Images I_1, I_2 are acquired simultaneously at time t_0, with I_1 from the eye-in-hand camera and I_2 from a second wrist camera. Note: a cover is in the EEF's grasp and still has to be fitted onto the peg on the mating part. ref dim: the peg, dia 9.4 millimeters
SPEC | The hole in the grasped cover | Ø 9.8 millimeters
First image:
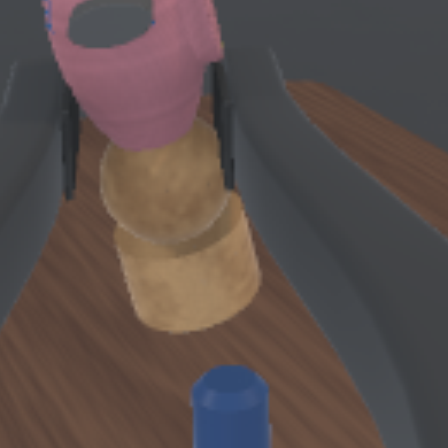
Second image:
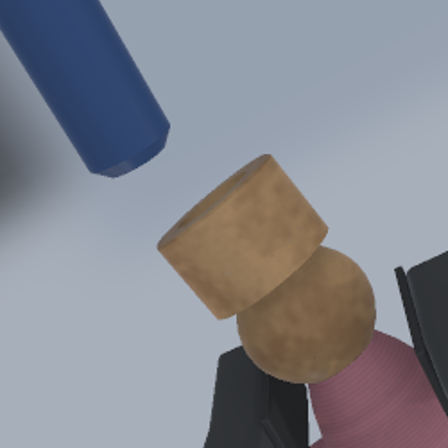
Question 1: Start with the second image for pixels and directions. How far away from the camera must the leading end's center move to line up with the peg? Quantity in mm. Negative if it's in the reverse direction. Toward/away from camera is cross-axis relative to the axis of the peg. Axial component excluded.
-4.9
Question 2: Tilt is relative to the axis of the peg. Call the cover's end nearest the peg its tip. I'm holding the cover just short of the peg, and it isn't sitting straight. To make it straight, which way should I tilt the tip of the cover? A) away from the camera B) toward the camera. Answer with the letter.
B
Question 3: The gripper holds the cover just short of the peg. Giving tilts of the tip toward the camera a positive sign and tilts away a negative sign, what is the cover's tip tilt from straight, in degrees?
-9°
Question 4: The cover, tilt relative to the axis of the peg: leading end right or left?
left
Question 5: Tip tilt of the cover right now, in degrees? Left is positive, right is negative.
+9°
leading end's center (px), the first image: [197, 291]
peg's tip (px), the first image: [229, 378]
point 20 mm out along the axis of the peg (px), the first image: [224, 224]
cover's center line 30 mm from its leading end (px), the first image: [140, 79]
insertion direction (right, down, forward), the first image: [0.03, 0.99, 0.17]
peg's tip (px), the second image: [137, 160]
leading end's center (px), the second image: [211, 199]
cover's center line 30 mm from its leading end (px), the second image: [374, 397]
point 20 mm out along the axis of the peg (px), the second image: [232, 318]
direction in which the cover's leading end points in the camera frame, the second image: [-0.62, -0.74, -0.27]
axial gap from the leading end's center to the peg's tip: 8.6 mm
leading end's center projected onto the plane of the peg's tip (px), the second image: [171, 130]
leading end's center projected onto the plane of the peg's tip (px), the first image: [200, 355]
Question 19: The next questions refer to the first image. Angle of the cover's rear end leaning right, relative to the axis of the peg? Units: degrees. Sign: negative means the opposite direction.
-11
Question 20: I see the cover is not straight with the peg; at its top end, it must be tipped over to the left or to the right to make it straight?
It must be tipped to the right.
